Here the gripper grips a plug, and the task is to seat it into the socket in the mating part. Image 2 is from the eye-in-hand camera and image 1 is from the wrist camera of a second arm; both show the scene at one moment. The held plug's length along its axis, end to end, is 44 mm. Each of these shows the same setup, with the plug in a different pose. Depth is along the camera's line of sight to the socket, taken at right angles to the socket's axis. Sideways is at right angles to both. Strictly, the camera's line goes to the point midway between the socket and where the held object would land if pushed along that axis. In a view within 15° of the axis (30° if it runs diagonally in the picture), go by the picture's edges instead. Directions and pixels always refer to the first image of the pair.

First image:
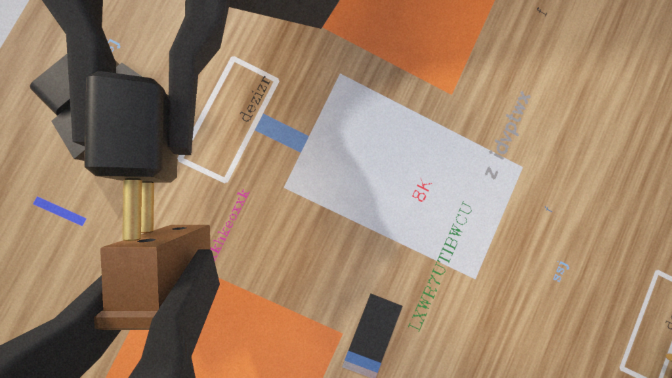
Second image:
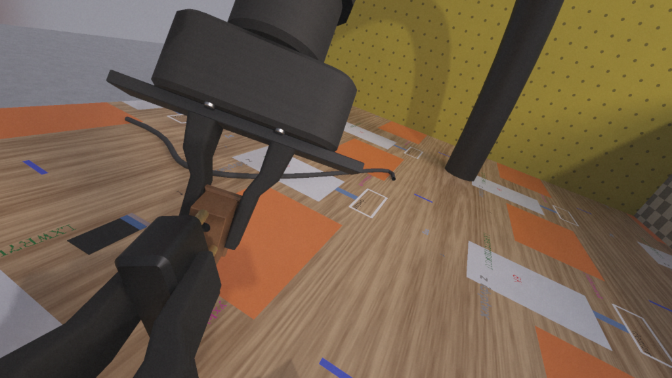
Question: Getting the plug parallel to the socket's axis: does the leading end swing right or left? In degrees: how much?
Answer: 3° right
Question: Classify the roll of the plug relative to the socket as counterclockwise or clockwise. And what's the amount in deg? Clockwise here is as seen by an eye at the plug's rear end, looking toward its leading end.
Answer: 23° counterclockwise
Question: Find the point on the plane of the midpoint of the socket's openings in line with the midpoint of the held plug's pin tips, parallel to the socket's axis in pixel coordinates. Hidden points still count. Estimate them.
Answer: (139, 240)
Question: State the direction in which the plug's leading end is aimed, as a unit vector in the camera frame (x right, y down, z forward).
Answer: [0.00, 1.00, -0.03]

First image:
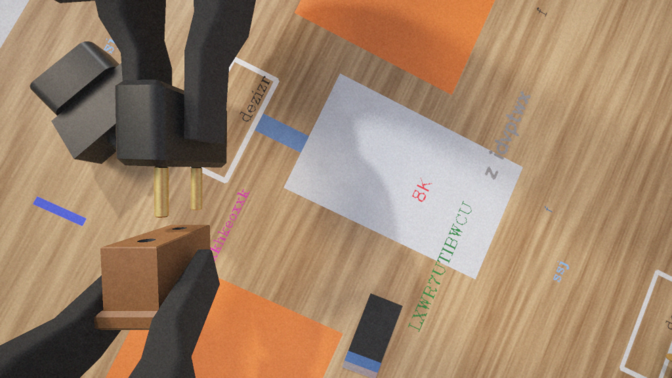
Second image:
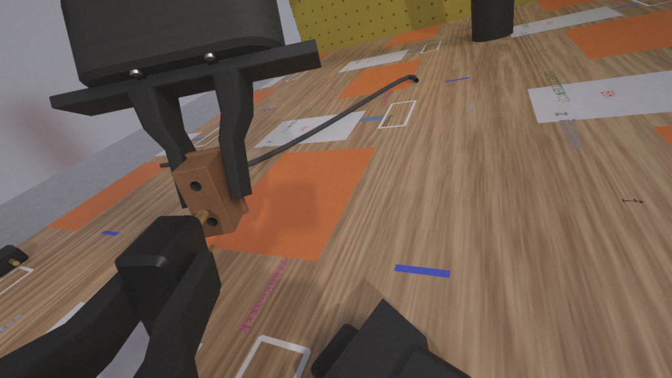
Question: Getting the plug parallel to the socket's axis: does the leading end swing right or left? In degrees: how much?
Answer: 1° right
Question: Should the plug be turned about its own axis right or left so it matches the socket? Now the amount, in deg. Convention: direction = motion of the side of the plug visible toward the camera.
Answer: 9° right
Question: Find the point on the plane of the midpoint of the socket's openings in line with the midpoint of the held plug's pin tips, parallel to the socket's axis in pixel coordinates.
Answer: (181, 227)
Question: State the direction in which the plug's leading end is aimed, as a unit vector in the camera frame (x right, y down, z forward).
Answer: [-0.03, 1.00, 0.07]

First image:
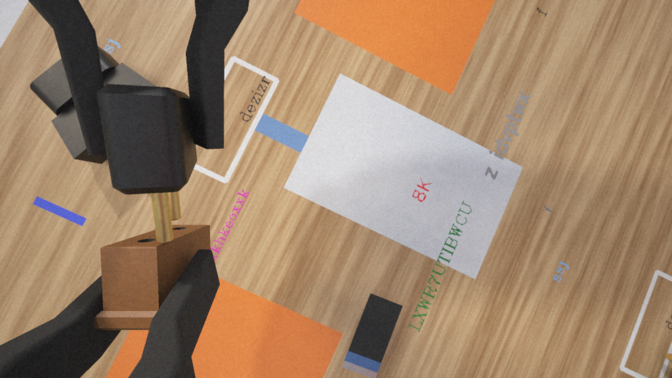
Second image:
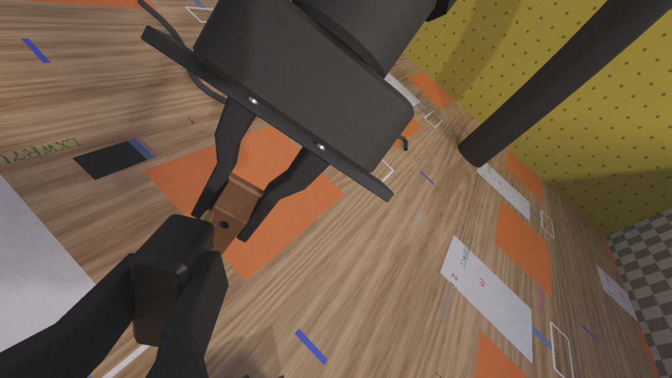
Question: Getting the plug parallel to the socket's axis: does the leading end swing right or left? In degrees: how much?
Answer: 4° left
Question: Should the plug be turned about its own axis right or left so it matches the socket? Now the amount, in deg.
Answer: 21° left
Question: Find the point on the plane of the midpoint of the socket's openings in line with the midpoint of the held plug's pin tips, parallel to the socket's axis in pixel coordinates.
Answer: (170, 236)
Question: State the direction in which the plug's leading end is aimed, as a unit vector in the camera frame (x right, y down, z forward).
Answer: [-0.04, 0.96, 0.26]

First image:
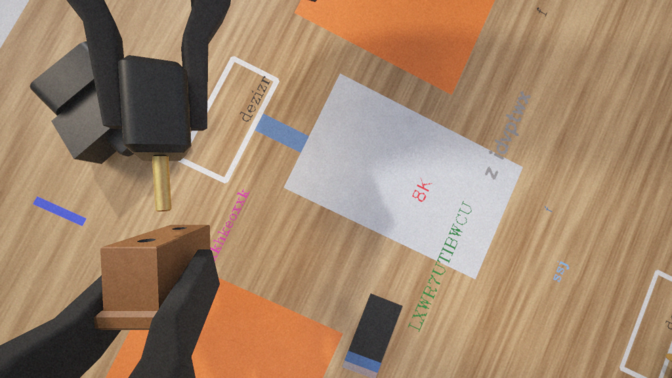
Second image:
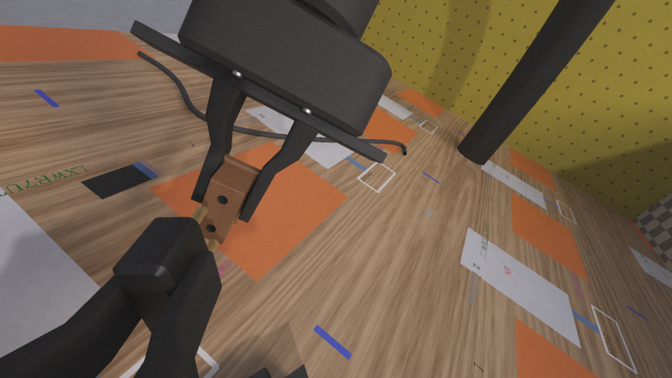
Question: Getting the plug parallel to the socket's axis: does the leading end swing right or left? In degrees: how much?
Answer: 1° left
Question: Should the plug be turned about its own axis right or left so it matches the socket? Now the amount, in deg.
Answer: 30° left
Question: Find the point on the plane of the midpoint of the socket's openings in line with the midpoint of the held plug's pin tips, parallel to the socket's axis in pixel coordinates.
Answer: (165, 233)
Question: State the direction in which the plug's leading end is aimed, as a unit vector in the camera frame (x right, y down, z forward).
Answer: [0.04, 1.00, 0.04]

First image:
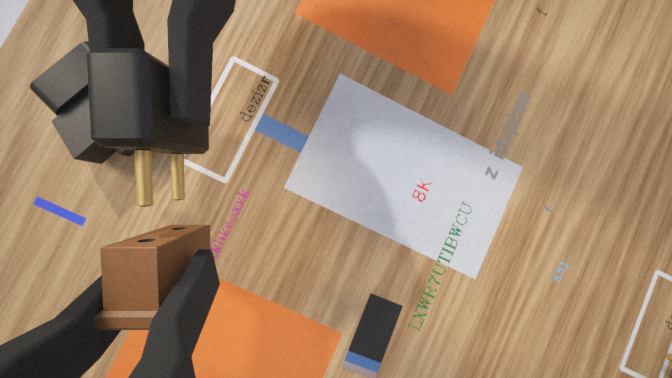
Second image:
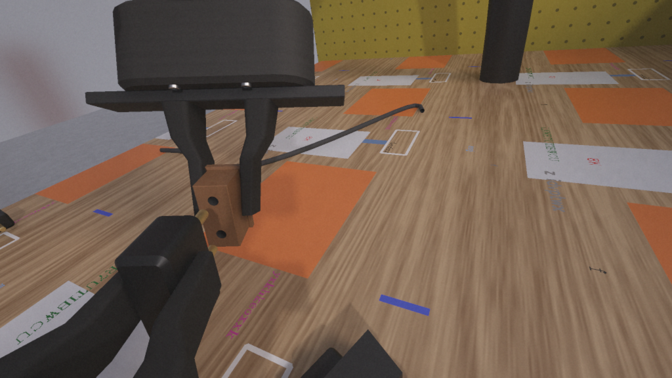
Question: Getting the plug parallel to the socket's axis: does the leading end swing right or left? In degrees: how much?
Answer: 0°
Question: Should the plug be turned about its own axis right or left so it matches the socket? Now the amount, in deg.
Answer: 0°
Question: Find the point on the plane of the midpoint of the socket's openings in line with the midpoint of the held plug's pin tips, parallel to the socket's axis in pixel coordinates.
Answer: (164, 233)
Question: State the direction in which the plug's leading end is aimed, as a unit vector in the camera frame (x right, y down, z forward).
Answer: [0.00, 1.00, 0.06]

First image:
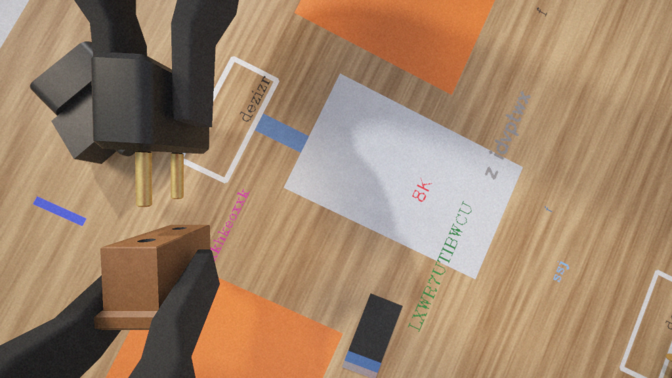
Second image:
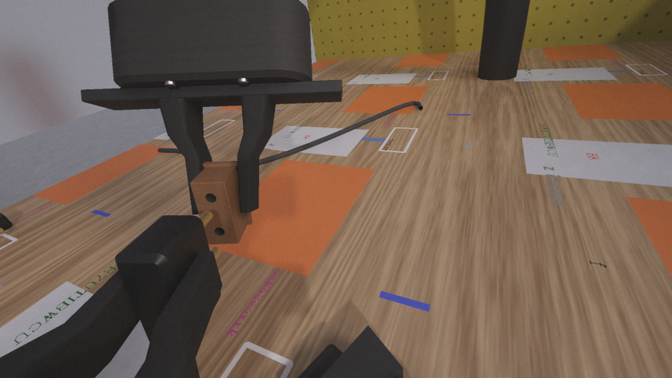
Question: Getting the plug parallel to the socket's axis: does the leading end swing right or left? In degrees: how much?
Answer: 2° right
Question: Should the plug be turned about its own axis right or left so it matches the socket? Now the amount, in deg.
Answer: 0°
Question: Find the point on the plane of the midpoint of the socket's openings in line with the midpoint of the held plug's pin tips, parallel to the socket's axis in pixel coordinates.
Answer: (163, 232)
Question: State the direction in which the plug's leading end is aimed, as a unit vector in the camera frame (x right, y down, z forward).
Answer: [-0.05, 0.99, 0.10]
